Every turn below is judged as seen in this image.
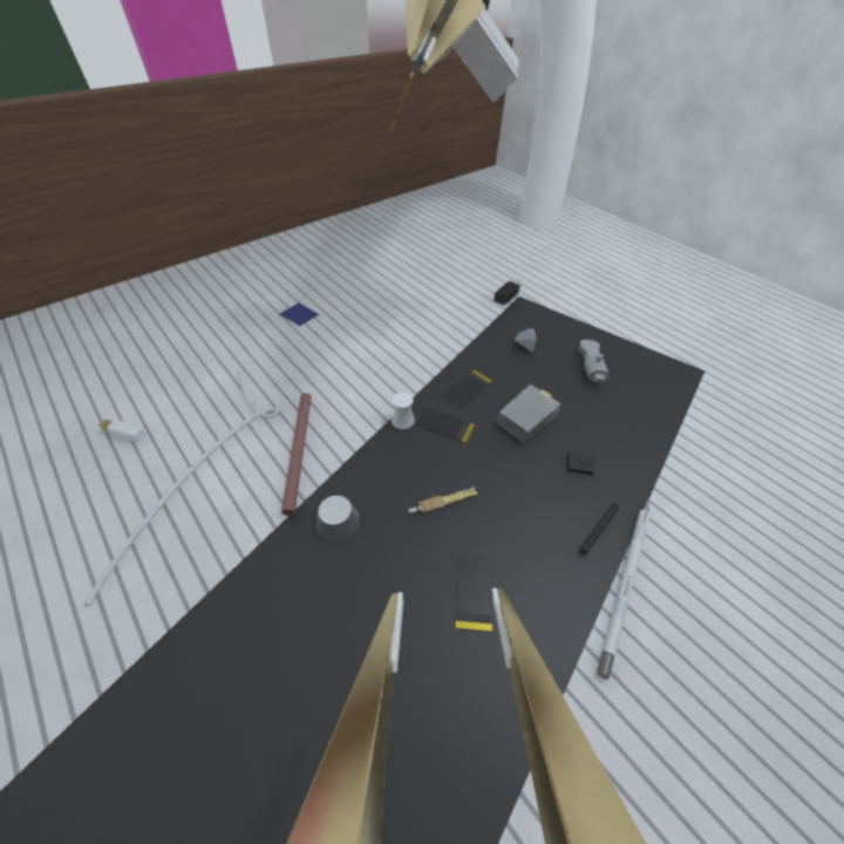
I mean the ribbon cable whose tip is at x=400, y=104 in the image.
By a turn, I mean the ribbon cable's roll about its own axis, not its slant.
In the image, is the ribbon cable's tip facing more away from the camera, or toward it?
toward
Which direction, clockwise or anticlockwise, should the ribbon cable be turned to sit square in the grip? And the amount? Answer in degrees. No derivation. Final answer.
clockwise, 17°
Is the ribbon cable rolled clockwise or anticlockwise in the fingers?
anticlockwise
